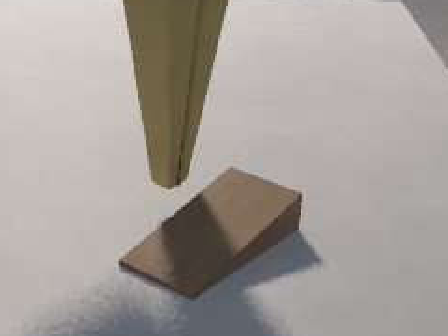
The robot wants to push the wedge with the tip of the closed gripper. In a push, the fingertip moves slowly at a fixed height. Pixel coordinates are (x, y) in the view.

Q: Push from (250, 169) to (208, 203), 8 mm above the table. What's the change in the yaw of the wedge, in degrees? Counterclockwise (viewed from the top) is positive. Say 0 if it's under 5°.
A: 17
